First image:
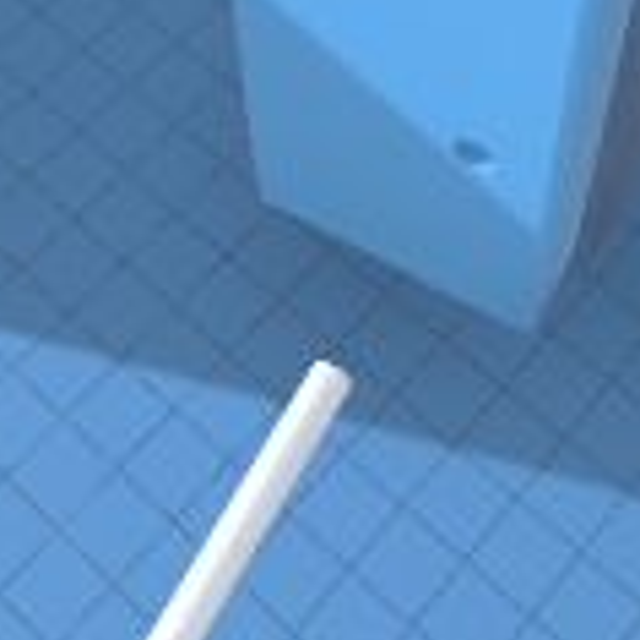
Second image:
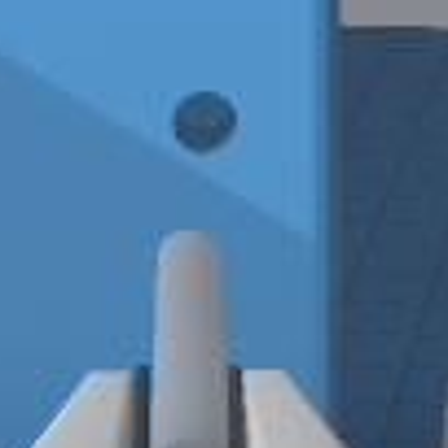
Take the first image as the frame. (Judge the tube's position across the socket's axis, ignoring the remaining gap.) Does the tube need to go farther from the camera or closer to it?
Closer to the camera, by 3 mm.

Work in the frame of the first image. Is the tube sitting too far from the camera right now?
Yes

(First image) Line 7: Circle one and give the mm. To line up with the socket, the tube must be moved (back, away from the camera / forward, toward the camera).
Forward, toward the camera, 3 mm

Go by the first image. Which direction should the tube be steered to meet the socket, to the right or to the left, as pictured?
It should be steered to the right.

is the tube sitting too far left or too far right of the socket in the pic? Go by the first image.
too far left
